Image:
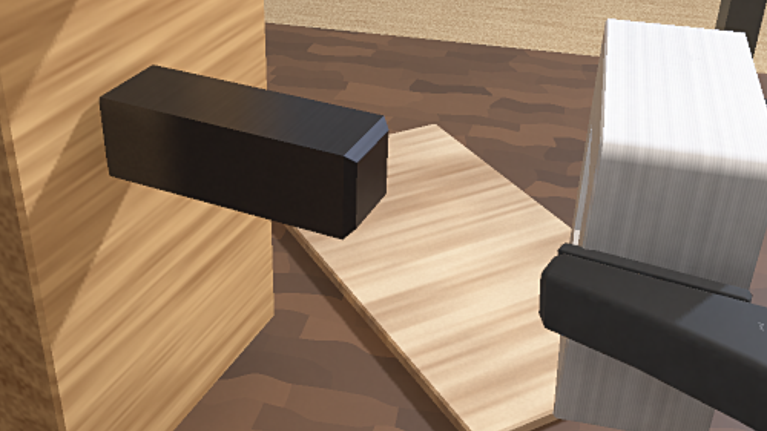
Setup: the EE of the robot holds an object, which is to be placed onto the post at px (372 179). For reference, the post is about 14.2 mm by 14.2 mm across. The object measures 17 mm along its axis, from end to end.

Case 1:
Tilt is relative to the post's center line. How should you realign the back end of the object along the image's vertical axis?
Tilt it down
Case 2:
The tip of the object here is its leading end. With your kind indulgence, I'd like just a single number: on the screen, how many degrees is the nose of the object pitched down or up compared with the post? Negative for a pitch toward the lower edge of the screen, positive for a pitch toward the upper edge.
-6°
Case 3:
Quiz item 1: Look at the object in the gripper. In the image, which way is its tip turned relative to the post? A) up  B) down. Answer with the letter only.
B
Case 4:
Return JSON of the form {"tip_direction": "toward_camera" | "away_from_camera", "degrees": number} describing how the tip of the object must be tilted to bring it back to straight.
{"tip_direction": "away_from_camera", "degrees": 10}
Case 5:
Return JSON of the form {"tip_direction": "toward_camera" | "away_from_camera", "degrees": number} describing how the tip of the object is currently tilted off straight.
{"tip_direction": "toward_camera", "degrees": 10}
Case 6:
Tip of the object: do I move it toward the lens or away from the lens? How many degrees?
Away from the lens, 10°
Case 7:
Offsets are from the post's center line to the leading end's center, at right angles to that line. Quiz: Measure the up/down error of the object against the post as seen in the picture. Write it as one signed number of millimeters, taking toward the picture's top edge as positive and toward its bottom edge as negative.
+2.8 mm
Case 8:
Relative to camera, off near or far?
Near
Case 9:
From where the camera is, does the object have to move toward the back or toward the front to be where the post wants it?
back
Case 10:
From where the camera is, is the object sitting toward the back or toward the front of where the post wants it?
front
